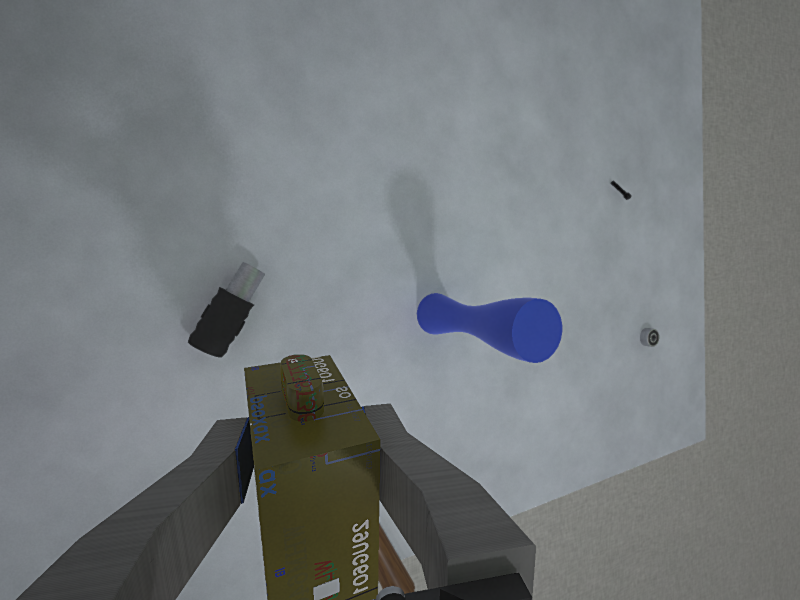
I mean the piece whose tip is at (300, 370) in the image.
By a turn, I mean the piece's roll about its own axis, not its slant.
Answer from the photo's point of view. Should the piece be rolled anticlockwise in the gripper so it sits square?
No
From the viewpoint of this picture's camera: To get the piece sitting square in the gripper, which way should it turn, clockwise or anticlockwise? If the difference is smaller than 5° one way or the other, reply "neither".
Clockwise
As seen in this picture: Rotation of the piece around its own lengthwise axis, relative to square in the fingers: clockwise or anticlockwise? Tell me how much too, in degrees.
Anticlockwise, 13°
